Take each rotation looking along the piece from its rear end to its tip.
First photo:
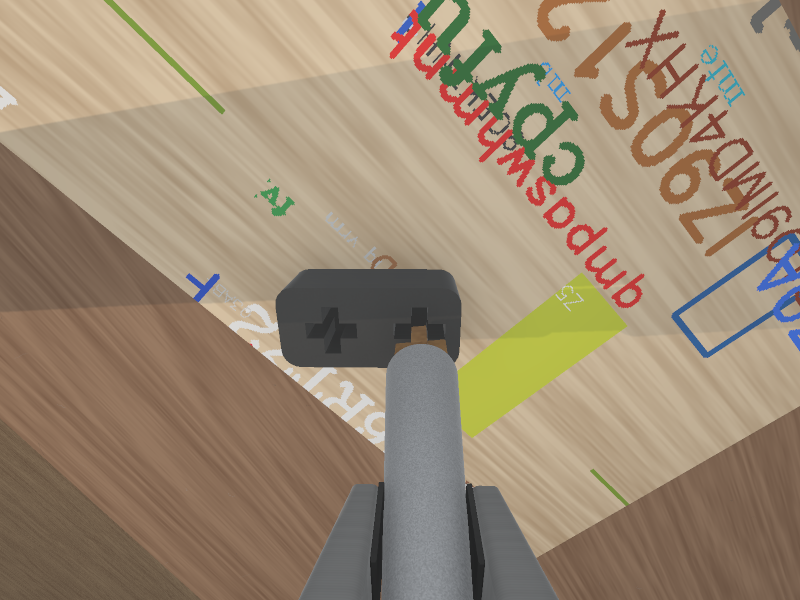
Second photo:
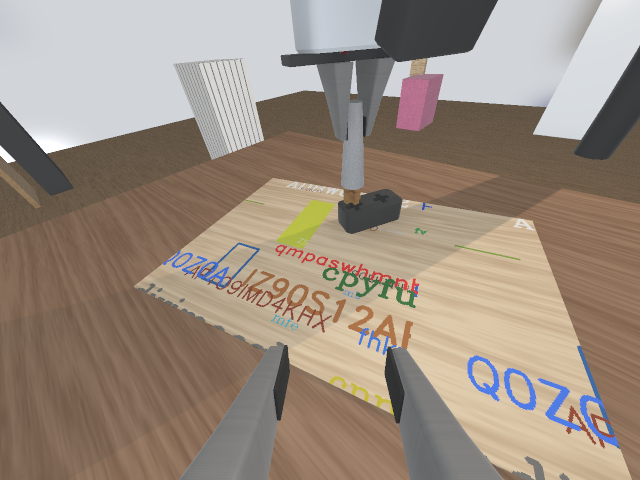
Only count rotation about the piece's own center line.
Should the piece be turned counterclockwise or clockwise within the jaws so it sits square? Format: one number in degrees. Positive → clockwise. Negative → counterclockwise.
5.9

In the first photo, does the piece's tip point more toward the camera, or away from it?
Away

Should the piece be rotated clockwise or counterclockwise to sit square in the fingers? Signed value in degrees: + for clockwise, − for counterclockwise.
5.9
